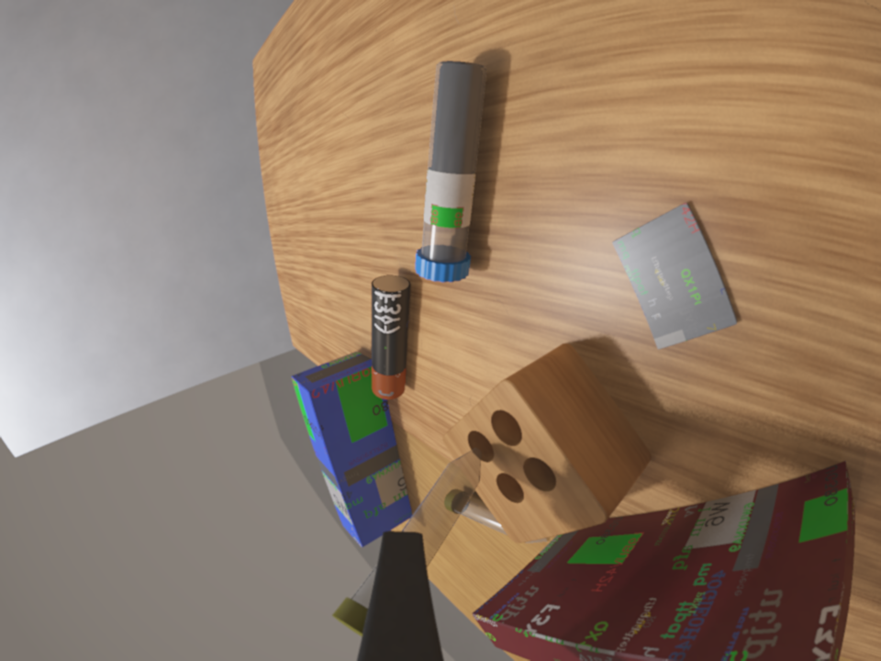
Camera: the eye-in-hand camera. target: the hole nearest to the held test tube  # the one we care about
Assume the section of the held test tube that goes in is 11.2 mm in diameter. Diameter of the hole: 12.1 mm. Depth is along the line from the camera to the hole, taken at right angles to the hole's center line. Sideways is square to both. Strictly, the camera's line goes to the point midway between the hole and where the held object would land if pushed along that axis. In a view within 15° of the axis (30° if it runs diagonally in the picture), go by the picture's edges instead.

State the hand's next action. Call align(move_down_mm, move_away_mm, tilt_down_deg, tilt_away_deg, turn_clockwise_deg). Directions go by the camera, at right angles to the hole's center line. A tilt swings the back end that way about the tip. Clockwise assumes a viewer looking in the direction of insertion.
align(-0.6, 0.5, -20, 6, 0)

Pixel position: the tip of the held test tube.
[477, 451]

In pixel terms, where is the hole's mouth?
[480, 446]

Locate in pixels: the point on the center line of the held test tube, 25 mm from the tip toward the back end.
[439, 510]

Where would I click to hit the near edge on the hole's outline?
[489, 440]

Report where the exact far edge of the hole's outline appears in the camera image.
[472, 452]

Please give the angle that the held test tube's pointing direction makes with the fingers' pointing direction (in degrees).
32

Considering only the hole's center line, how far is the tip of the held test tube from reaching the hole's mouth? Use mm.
2.3 mm

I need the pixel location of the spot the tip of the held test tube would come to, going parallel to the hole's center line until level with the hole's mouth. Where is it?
[482, 447]

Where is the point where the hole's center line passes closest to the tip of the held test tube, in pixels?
[475, 450]
